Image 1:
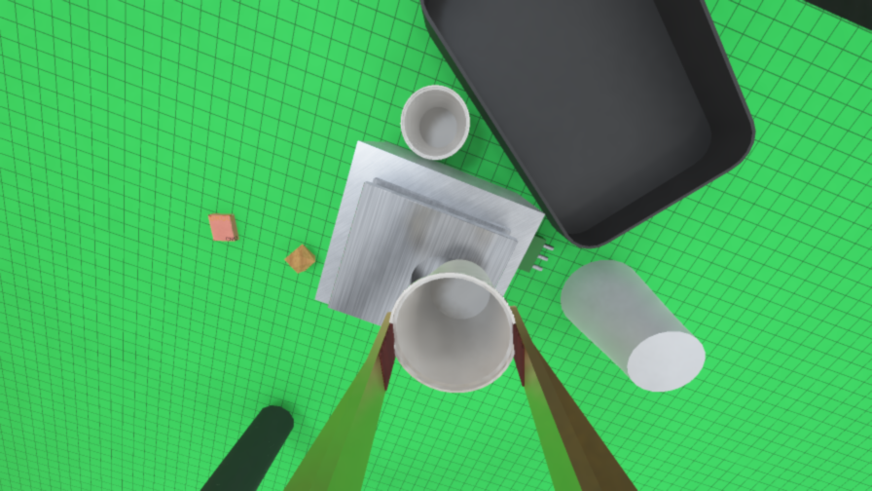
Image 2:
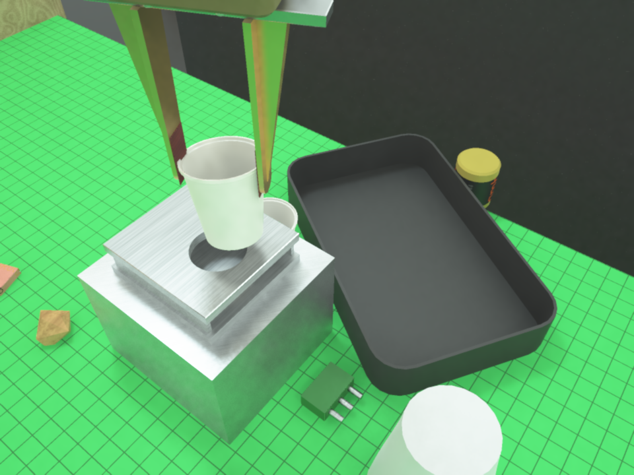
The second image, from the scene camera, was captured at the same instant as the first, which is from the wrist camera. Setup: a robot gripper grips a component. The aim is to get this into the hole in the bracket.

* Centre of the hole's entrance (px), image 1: [440, 284]
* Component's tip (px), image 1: [459, 290]
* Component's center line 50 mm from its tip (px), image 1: [452, 329]
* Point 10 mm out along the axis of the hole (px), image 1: [439, 292]
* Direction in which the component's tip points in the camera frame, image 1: [0.14, -0.18, 0.97]
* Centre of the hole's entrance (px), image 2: [218, 248]
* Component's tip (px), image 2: [234, 232]
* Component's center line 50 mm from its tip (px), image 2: [223, 164]
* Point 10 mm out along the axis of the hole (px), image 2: [216, 238]
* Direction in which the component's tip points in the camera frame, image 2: [0.05, 0.79, 0.61]
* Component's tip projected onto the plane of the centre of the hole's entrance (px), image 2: [237, 248]
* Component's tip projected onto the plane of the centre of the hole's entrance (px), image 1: [459, 279]
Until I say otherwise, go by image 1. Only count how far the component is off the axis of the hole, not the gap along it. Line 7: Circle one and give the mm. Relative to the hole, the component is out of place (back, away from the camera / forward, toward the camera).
Forward, toward the camera, 4.3 mm
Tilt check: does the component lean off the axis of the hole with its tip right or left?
Right
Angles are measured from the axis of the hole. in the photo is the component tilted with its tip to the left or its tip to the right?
right
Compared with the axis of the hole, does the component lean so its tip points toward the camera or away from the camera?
Away
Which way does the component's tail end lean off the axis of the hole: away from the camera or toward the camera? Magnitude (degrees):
Toward, 8 degrees
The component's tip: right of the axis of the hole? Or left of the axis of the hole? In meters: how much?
Right, 0.0119 m
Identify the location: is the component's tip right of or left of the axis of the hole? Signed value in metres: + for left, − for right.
-0.0119
